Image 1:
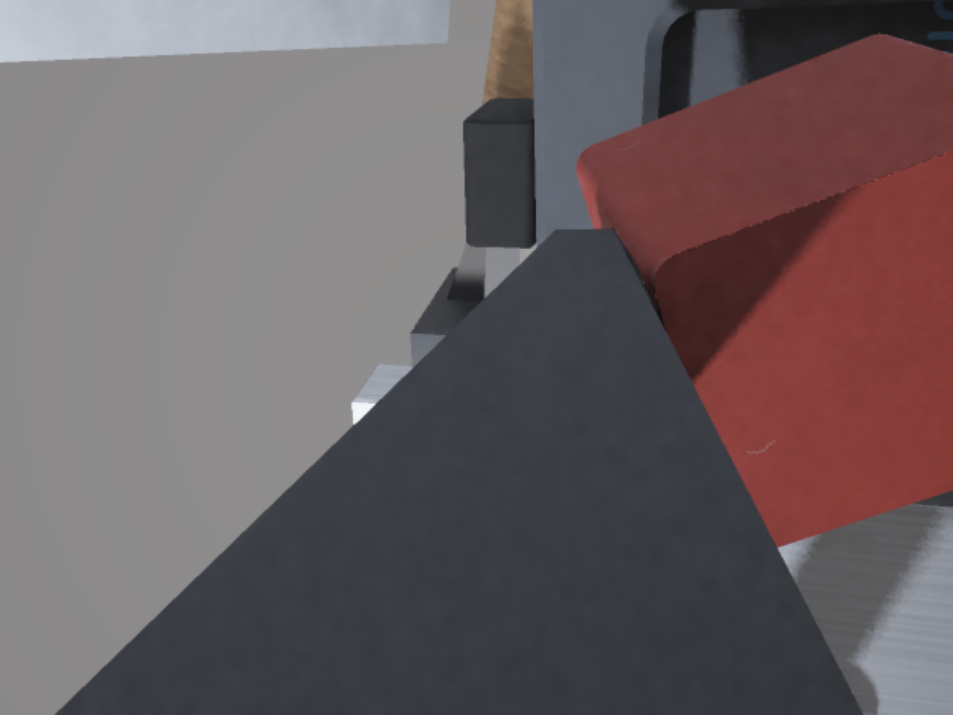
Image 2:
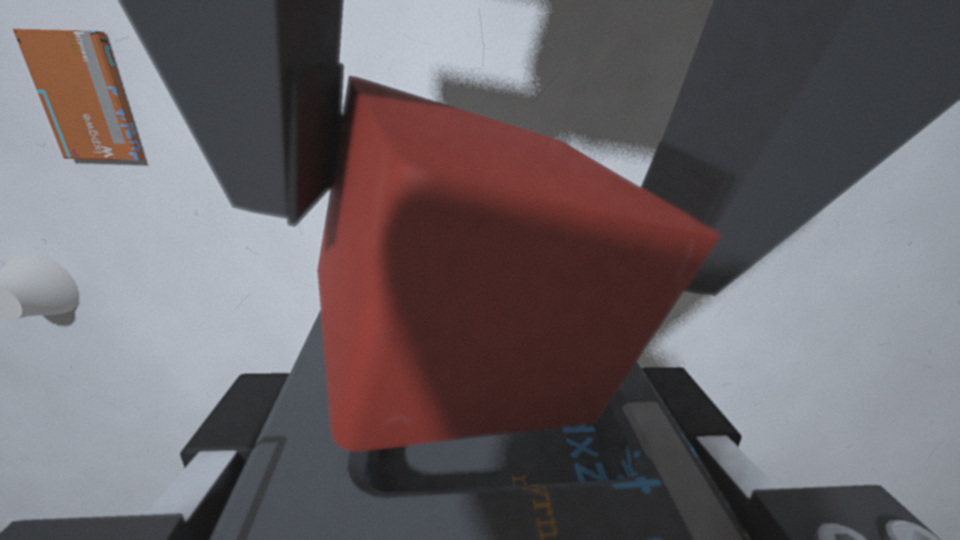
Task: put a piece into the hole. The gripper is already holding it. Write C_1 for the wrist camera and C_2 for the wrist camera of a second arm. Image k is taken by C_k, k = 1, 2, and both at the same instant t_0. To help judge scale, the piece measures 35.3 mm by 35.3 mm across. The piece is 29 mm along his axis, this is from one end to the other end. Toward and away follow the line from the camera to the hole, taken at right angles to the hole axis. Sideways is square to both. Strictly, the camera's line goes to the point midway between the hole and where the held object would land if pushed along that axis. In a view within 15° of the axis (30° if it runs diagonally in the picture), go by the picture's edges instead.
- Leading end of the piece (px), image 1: x=755, y=236
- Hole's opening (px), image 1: x=812, y=174
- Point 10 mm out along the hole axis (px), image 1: x=828, y=201
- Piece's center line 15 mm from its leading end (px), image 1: x=816, y=293
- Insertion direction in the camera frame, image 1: [0.18, -0.50, 0.85]
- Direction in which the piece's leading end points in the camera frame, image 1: [-0.10, -0.52, 0.85]
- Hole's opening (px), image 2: x=492, y=375
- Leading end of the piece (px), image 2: x=448, y=336
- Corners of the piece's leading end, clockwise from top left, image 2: x=316, y=262, x=503, y=280, x=604, y=422, x=332, y=454
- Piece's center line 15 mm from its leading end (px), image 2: x=481, y=248
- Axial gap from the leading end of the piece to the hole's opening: 11.4 mm
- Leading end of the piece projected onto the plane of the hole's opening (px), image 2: x=448, y=393
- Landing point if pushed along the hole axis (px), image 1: x=745, y=203
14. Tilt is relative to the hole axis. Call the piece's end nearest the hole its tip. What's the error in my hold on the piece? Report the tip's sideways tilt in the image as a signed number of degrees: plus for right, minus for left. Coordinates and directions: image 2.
-16°
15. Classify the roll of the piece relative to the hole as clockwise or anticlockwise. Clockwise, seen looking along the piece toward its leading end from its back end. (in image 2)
Anticlockwise
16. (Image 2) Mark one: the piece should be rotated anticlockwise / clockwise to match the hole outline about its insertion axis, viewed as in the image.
clockwise
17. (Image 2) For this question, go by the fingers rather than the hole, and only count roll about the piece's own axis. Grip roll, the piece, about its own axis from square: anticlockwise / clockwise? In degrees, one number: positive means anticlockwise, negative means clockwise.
19
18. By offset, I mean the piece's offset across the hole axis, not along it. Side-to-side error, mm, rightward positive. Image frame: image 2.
-7.3 mm
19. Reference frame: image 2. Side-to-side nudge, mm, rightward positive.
7.3 mm
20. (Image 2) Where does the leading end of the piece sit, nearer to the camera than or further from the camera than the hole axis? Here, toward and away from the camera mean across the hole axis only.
Nearer
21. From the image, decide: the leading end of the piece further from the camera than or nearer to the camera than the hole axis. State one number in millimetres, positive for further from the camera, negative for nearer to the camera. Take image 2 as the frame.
-4.5
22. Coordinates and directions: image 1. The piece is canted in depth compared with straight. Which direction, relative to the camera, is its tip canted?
Toward the camera
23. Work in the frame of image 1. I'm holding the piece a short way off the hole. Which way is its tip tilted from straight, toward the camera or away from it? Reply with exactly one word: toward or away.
toward
